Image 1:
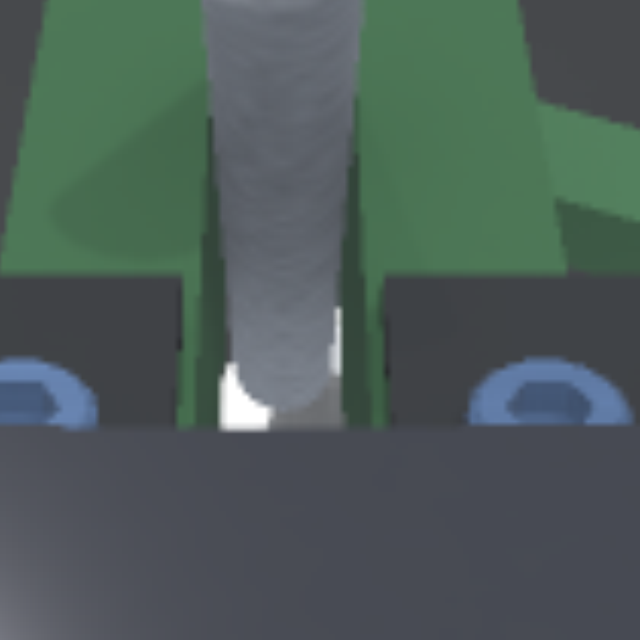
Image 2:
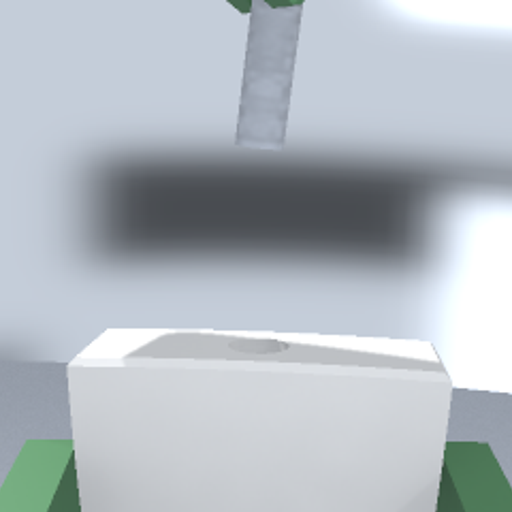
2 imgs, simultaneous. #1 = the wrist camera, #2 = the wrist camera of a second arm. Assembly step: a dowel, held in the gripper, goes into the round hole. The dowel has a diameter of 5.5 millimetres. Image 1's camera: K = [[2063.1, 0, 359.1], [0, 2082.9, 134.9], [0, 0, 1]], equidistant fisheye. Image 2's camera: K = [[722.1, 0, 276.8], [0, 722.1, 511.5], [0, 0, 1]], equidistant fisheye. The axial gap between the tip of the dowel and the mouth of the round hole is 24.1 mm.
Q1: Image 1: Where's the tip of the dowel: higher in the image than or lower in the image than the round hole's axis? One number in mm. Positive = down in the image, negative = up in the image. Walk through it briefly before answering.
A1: Tip at (282,362), round hole at (323,426)
Gap along the axis ≈ 24.1 mm
Pushed straight in, it lands at (329,434)
Its miss has a component of 8.5 px down in the image
Scale that way ≈ 14.72 px/mm
Offset = 8.5 / 14.72 = 0.6 mm
Final answer: 0.6

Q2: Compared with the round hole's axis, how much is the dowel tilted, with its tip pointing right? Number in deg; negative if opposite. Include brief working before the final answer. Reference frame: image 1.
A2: Tip at (282,362)
30 mm back along its center line: (282,178)
If it were straight, that would be at (189,218)
The difference has a component of 91.0 px right
At about 23.41 px/mm, that's 91.0 / 23.41 = 3.9 mm
Its rear end leans asin(3.9 / 30) = 7° that way, so its tip points left
Final answer: -7

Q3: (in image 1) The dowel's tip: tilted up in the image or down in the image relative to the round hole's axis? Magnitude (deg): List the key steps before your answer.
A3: Tip at (282,362)
30 mm back along its center line: (282,178)
If it were straight, that would be at (189,218)
The difference has a component of 39.4 px up in the image
At about 22.98 px/mm, that's 39.4 / 22.98 = 1.7 mm
Its rear end leans asin(1.7 / 30) = 3° that way, so its tip points down in the image
Final answer: down, 3 degrees
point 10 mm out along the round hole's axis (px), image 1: (305,399)
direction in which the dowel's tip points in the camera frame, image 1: [-0.04, 0.36, 0.93]
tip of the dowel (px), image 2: (259,146)
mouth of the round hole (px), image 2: (258,345)
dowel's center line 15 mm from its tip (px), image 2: (275,19)
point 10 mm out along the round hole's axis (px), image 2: (260,264)
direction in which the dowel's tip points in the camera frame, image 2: [-0.12, 0.82, 0.56]
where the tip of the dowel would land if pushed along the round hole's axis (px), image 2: (255,346)

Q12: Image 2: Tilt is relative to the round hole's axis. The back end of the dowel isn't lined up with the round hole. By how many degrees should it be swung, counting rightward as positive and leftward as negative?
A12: -5°
